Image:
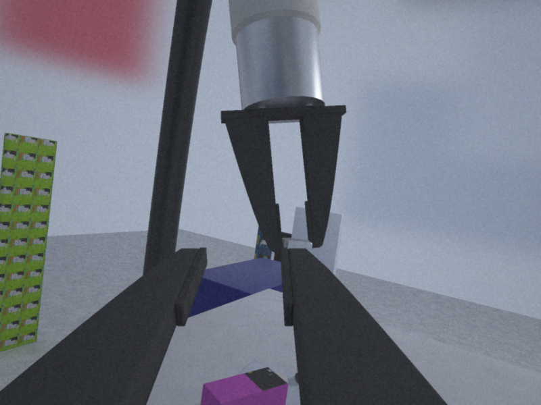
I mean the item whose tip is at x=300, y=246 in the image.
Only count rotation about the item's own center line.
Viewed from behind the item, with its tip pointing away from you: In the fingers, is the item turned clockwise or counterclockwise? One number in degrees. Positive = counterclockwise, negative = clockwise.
12.1
